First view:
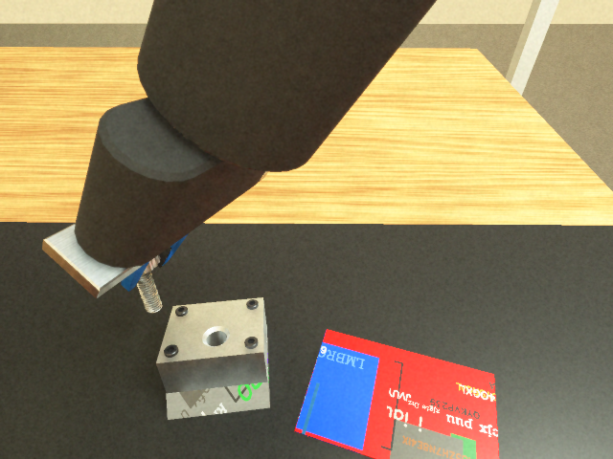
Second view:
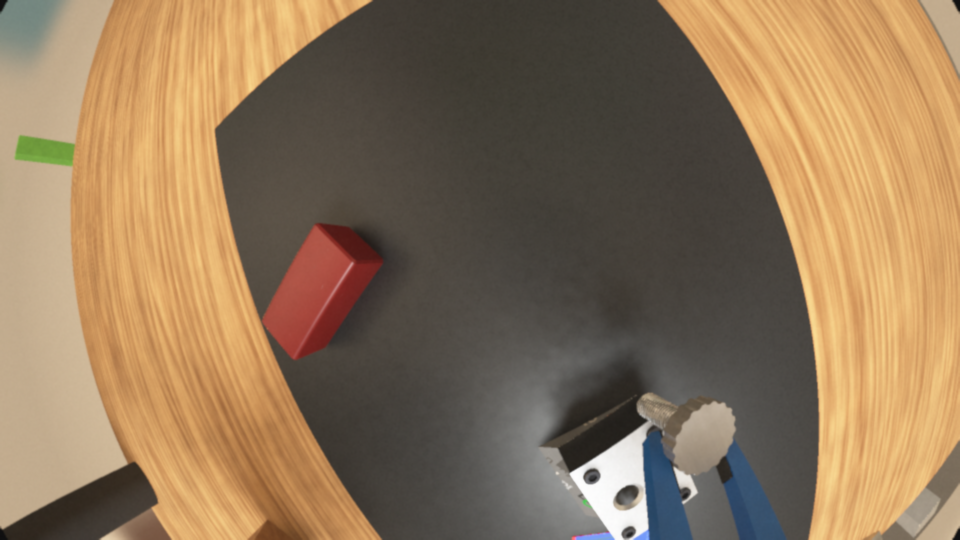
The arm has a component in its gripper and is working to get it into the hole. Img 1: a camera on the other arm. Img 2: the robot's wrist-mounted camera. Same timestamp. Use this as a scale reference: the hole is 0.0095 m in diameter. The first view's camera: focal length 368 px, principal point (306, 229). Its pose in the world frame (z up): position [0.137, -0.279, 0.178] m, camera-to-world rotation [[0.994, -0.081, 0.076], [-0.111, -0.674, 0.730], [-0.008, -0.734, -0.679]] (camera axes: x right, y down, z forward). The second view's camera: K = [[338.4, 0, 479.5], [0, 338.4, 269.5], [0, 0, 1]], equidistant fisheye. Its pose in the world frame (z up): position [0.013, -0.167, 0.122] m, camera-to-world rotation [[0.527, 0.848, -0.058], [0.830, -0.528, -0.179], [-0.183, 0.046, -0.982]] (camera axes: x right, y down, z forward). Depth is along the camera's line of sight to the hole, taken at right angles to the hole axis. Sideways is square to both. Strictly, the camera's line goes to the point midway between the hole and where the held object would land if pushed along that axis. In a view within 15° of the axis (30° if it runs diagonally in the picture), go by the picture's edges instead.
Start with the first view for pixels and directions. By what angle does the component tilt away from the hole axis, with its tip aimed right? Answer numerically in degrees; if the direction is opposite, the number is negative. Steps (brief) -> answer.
Tip at (154, 308)
20 mm back along its center line: (143, 276)
If it were straight, that would be at (144, 276)
The difference has a component of 0.9 px left
At about 2.31 px/mm, that's 0.9 / 2.31 = 0.4 mm
Its back end leans asin(0.4 / 20) = 1° that way, so its tip points right
Answer: 1

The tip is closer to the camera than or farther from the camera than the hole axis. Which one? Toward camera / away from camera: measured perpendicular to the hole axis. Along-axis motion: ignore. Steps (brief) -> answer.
The first view: tip at (154, 308), hole at (216, 336)
The second view: tip at (647, 404), hole at (628, 497)
Let g be the gap along the axis, d the offset away from the first view's camera, and s the offset to the right in the first view
s ≈ -23.5 mm
In the first view it looks 21.6 mm out along the axis: 0.71 g + 0.7 d + 0.06 s = 21.6
In the second view it looks 22.1 mm across the axis (right is positive): 0.96 d + 0.28 s = 22.1
Solving: g = 3.0 mm, d = 29.9 mm
Answer: farther

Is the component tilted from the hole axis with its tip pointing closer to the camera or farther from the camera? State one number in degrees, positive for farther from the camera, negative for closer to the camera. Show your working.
If it were straight, the component would be seen about 52° from end-on
It's seen about 53° from end-on
Its back end leans 53 - 52 = 1° farther from the camera, so its tip points closer to the camera
Answer: -1
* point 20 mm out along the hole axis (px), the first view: (208, 303)
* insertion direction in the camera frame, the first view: [0.03, 0.86, 0.51]
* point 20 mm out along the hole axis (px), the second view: (651, 528)
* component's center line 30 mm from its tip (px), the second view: (699, 435)
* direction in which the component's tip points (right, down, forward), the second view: [0.01, 0.09, 1.00]
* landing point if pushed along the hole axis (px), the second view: (643, 401)
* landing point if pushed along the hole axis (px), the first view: (155, 312)

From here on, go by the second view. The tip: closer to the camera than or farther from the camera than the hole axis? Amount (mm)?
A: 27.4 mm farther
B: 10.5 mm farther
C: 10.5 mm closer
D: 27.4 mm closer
D
